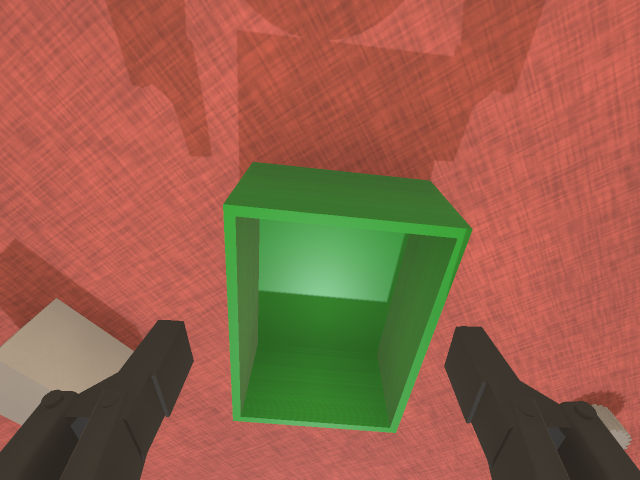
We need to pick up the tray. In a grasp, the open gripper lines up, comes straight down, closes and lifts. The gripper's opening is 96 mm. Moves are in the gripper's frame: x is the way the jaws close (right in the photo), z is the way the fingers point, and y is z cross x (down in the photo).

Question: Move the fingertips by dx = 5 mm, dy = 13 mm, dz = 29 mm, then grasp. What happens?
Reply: It's held firmly, and lifts cleanly.
